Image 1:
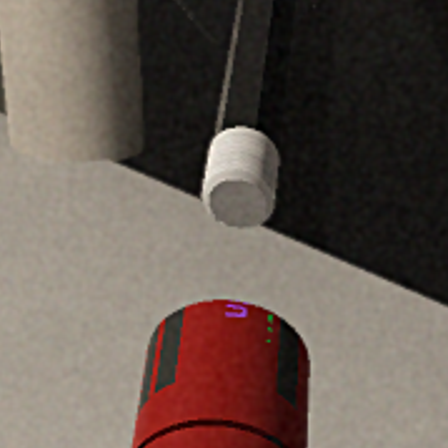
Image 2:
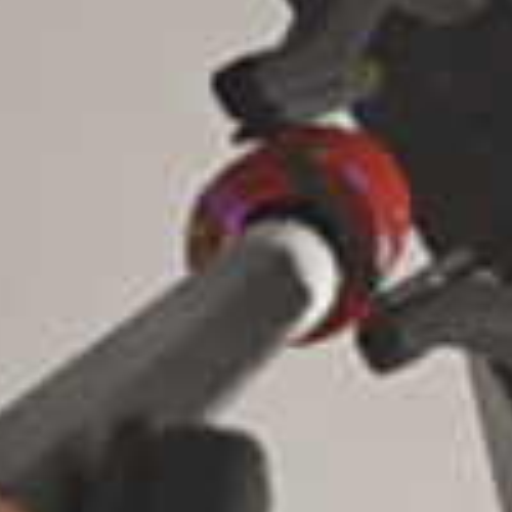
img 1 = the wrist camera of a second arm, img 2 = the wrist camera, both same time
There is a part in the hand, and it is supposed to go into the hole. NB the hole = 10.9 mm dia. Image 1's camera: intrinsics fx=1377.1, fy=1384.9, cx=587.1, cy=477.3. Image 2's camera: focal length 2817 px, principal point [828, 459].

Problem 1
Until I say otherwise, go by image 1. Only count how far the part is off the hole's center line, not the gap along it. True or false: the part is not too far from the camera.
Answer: True
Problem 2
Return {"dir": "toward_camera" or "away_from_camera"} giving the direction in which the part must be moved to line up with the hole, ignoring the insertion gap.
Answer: {"dir": "away_from_camera"}
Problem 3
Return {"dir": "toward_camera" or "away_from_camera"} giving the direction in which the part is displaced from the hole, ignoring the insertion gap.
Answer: {"dir": "toward_camera"}
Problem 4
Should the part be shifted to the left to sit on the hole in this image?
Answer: No
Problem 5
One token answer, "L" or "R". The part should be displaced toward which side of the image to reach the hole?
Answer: R
